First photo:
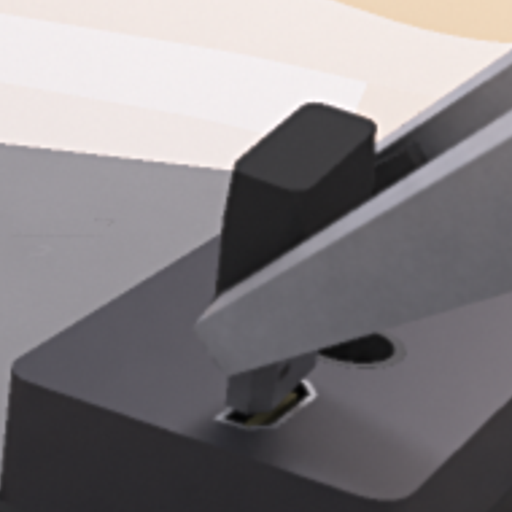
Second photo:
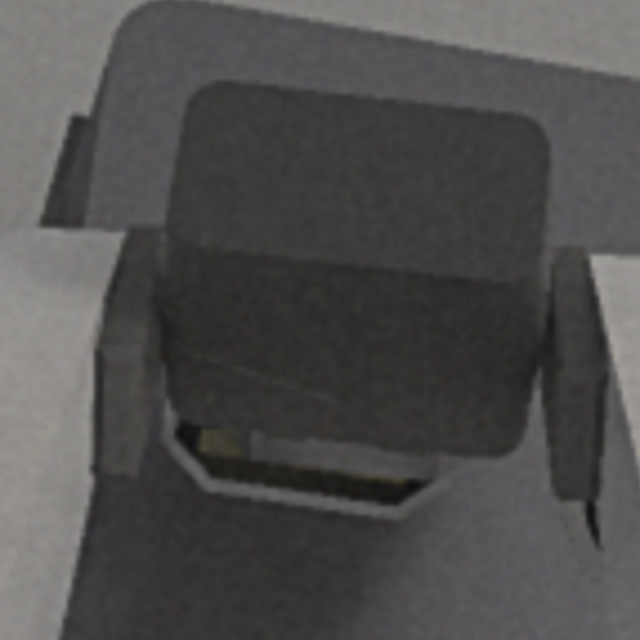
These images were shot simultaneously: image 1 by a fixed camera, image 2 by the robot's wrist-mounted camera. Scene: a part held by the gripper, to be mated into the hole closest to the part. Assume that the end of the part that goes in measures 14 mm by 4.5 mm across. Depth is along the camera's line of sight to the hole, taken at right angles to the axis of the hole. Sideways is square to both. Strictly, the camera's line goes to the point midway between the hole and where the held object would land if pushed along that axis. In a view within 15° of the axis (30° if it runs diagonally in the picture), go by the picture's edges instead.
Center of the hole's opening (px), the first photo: (271, 403)
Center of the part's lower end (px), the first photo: (275, 383)
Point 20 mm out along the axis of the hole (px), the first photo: (303, 226)
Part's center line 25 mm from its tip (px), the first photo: (301, 178)
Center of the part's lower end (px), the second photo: (348, 432)
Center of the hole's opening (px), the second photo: (307, 450)
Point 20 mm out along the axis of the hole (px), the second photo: (395, 282)
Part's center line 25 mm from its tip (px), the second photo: (359, 217)
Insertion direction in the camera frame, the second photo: [-0.24, 0.61, 0.76]
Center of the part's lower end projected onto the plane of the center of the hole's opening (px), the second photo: (342, 443)
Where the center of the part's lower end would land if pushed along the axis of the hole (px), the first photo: (273, 395)
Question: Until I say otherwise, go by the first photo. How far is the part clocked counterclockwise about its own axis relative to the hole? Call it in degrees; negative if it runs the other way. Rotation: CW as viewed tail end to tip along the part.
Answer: -3
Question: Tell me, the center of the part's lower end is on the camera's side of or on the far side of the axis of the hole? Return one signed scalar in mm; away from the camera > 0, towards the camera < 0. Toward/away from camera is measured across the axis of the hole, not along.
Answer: 2
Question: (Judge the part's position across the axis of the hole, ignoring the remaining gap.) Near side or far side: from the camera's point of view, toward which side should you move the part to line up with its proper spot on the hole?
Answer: Near side
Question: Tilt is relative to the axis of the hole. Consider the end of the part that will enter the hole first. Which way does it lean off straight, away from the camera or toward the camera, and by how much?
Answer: Away from the camera, 11°
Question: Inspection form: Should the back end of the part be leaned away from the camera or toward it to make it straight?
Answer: The back end should be leaned 11° away from the camera.
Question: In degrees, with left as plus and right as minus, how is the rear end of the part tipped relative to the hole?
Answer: +2°
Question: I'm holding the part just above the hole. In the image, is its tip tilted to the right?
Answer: Yes
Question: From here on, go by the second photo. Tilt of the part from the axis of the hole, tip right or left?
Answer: Right
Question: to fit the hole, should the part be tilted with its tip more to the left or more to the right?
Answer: left
